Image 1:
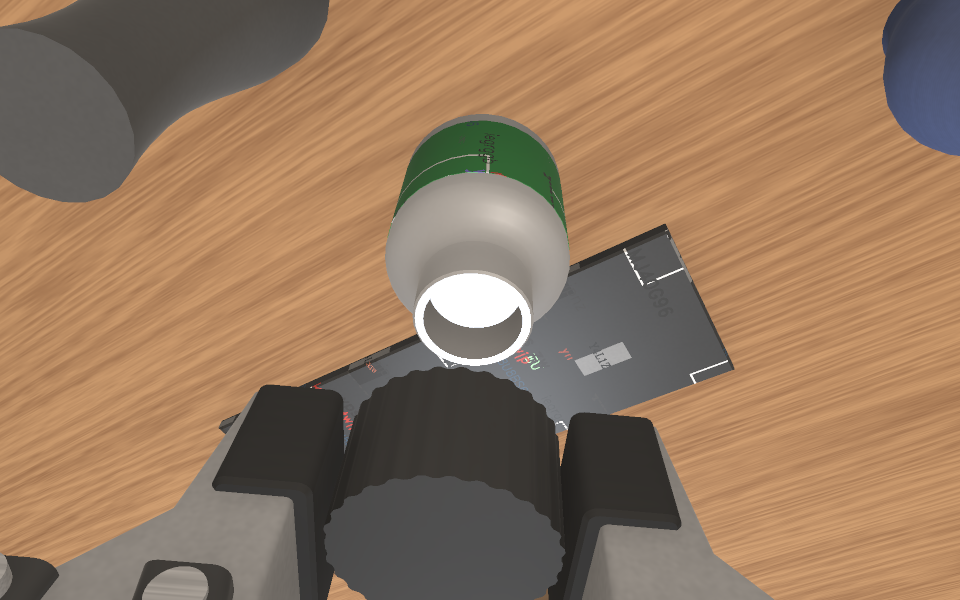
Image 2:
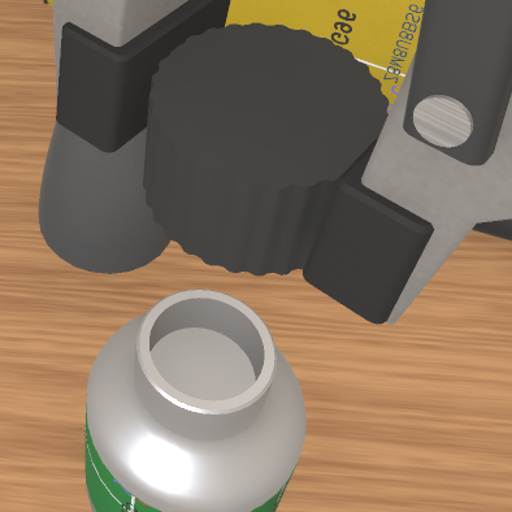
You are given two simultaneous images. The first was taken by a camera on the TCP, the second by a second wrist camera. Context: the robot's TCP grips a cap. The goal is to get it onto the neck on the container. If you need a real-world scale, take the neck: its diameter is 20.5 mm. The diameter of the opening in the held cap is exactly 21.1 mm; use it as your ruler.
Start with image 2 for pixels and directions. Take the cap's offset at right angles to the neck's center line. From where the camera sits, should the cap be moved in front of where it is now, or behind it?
in front

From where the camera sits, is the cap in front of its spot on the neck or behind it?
behind

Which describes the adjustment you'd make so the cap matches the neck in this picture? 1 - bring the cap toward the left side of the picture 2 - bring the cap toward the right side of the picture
1

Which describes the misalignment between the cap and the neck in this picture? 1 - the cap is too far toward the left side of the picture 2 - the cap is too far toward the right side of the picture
2
